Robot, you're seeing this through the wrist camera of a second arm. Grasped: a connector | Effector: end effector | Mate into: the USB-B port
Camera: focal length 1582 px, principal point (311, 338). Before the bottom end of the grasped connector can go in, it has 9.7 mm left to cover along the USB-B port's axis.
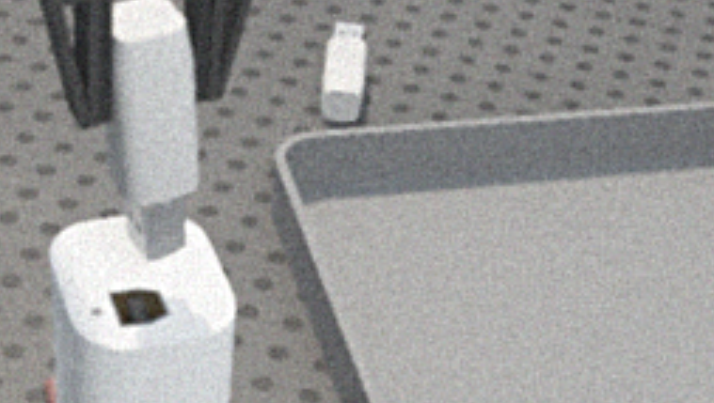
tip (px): (158, 243)
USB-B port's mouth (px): (139, 306)
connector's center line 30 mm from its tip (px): (146, 78)
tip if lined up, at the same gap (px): (139, 257)
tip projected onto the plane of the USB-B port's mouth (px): (157, 292)
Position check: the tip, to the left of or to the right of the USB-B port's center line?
right
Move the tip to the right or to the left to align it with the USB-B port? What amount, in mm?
left, 2.8 mm
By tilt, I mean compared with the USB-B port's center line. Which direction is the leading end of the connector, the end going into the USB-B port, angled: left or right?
right
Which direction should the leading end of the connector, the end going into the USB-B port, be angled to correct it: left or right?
left
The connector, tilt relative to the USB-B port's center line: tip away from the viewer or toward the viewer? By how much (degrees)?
away, 1°
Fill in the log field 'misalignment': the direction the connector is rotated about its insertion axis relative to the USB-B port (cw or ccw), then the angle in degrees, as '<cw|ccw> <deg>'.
ccw 9
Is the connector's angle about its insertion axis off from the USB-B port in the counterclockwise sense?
Yes.
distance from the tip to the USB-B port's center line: 4.5 mm
